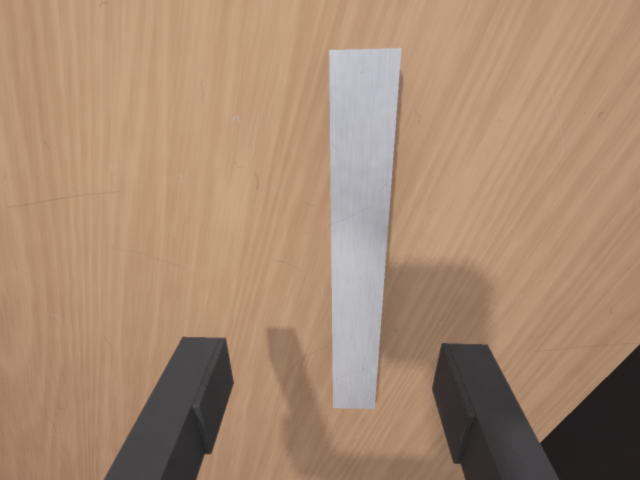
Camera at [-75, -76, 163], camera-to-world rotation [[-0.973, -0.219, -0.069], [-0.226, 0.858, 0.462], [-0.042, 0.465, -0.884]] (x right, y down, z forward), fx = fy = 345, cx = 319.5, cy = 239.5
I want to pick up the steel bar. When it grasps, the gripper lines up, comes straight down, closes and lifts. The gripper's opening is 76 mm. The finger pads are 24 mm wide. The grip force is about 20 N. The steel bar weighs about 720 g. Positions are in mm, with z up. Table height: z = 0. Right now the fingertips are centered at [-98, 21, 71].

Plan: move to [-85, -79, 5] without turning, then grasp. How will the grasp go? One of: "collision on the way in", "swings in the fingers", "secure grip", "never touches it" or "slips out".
swings in the fingers

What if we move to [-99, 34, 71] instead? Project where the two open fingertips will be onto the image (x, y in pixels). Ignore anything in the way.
[230, 384] and [426, 390]
